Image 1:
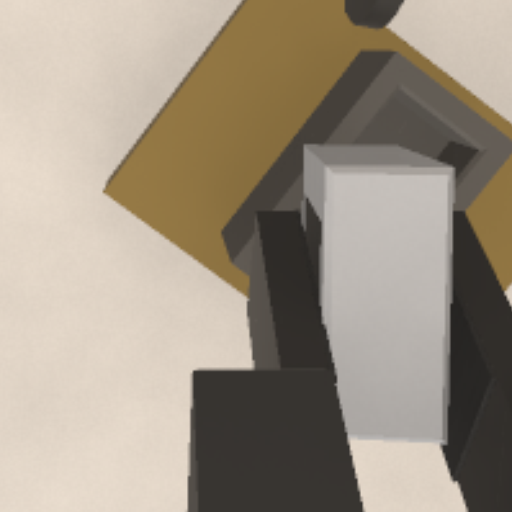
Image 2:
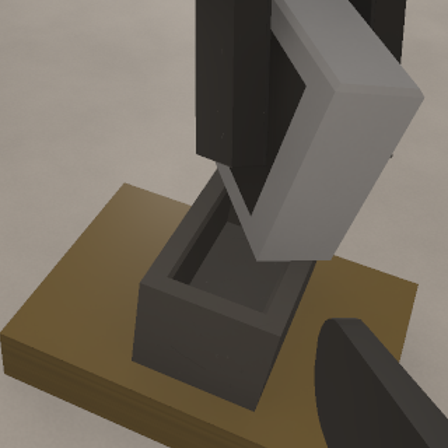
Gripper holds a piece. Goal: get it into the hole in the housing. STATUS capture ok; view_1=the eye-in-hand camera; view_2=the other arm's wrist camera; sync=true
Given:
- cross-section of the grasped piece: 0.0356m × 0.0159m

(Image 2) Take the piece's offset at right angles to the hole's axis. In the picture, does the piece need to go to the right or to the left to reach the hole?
It needs to go to the left.

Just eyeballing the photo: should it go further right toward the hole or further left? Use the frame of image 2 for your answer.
It should go further left.

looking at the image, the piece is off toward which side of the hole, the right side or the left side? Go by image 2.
the right side

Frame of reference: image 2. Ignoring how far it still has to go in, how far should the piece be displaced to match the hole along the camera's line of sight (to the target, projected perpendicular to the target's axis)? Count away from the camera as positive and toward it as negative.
-8 mm

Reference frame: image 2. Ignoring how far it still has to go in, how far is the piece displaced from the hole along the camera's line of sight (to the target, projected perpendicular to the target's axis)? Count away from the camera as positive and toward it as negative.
+8 mm

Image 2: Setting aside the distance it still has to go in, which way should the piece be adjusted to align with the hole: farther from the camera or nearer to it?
Nearer

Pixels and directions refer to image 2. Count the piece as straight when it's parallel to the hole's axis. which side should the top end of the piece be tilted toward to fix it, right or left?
left

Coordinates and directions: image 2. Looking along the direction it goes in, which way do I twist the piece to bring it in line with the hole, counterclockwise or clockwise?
Twist it 37° clockwise.

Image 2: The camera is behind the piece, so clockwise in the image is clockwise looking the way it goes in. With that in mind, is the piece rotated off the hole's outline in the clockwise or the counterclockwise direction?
It's rotated off in the counterclockwise direction.
